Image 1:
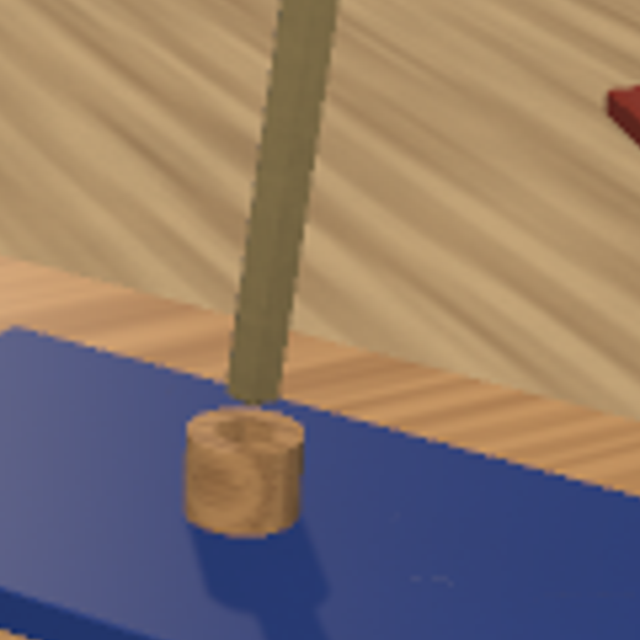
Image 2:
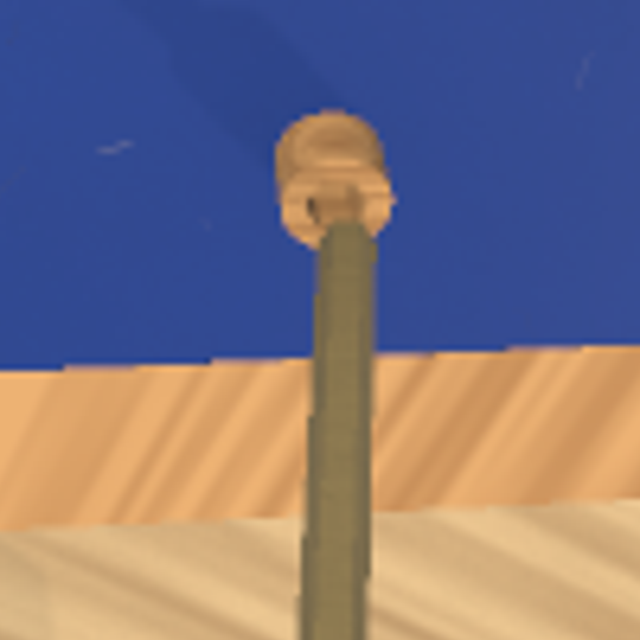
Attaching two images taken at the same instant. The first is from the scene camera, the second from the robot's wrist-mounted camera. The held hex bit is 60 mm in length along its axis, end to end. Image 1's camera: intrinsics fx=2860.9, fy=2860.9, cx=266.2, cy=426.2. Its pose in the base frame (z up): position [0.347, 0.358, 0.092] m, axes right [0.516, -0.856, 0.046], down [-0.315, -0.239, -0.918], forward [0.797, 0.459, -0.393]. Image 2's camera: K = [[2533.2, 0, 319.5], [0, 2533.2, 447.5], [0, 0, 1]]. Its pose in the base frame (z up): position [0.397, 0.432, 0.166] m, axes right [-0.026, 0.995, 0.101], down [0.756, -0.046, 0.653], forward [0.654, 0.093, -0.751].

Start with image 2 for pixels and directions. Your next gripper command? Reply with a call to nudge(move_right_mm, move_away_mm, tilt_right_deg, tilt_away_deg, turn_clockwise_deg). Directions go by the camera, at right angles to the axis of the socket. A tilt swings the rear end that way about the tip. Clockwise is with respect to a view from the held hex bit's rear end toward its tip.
nudge(-0.3, -1.7, 7, 4, 0)
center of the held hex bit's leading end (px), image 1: [251, 393]
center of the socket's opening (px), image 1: [245, 430]
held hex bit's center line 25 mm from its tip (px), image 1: [300, 64]
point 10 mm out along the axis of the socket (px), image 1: [251, 297]
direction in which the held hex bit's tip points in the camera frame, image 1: [-0.13, 0.86, 0.49]
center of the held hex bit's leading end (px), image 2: [347, 240]
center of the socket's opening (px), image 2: [336, 205]
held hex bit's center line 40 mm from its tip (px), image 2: [334, 595]
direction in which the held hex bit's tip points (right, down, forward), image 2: [0.03, -0.61, 0.79]
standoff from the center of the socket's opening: 2.2 mm
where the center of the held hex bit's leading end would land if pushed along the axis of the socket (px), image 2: [344, 223]
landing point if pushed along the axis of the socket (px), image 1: [250, 421]

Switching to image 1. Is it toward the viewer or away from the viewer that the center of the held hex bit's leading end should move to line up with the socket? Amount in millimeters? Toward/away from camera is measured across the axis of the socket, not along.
toward, 1.7 mm

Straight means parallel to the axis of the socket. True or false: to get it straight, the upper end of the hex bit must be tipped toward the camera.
False

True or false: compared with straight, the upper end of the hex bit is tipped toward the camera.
True
